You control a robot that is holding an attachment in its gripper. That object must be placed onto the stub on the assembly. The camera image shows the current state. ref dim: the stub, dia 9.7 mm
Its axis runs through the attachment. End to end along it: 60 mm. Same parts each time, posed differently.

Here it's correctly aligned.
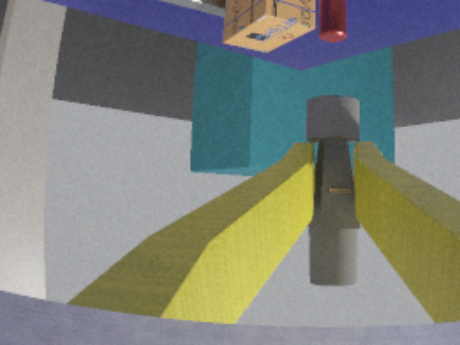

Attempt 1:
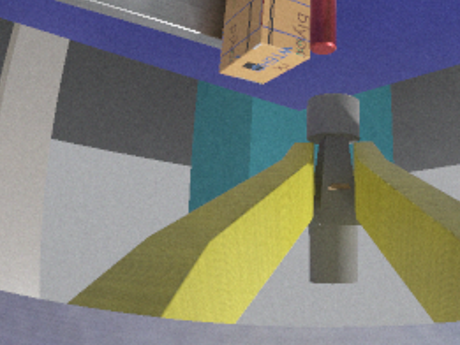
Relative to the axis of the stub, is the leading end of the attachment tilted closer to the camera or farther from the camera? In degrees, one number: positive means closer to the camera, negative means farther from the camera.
0.0
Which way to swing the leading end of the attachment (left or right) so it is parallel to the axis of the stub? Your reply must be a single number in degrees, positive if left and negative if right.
0.0
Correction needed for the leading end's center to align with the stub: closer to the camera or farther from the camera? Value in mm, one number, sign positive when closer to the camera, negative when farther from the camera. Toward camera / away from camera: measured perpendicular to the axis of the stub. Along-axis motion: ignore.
1.0

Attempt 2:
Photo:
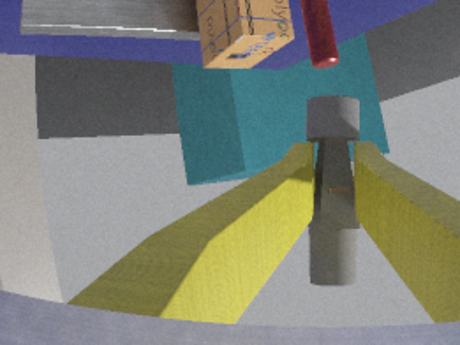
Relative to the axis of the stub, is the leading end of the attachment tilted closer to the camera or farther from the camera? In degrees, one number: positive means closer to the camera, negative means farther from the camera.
-2.6
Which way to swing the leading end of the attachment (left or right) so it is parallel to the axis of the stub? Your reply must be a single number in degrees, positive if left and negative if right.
10.6

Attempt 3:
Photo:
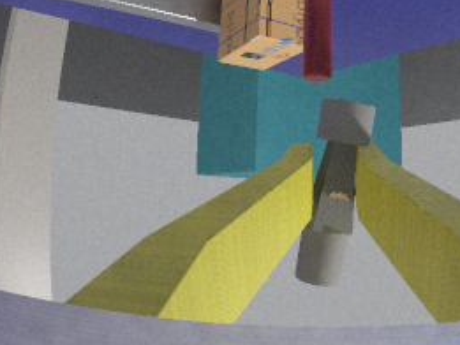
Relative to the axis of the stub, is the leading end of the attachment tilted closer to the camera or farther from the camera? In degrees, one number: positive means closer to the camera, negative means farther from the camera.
7.6
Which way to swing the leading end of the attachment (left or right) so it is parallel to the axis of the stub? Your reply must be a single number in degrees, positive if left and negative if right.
10.5
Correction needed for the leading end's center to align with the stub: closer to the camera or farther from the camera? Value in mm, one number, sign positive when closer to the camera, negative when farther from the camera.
2.1

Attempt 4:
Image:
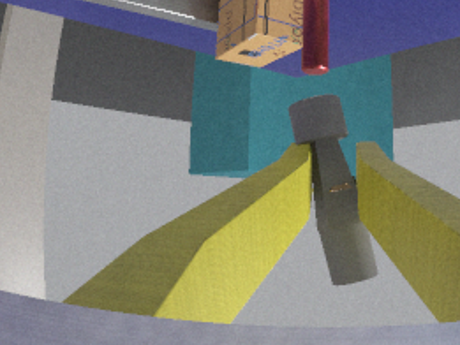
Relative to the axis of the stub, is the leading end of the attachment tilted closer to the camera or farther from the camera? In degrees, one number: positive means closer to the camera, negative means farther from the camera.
-2.0
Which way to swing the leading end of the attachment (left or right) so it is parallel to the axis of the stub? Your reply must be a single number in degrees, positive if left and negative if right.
-13.0
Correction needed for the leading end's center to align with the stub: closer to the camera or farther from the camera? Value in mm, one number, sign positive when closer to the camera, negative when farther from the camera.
-4.3

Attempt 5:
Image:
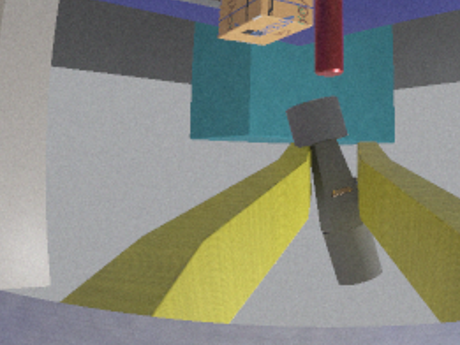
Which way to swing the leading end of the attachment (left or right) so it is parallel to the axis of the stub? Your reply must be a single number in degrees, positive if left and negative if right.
-15.5

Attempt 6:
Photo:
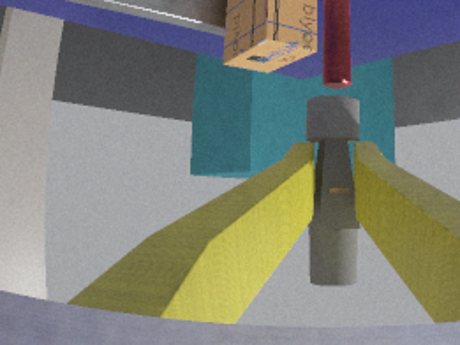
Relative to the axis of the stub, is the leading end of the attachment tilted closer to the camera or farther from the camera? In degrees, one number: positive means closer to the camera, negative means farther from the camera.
-0.2
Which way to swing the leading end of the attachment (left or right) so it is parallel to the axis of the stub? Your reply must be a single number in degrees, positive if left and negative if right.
0.1

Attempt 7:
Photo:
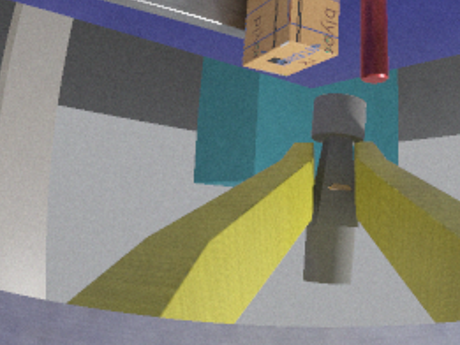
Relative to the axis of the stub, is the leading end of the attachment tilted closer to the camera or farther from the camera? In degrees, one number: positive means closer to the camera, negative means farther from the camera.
-4.2
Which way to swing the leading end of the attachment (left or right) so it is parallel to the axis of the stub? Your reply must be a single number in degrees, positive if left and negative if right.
3.0
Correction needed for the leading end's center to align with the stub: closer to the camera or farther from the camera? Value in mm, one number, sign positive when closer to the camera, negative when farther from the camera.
0.1
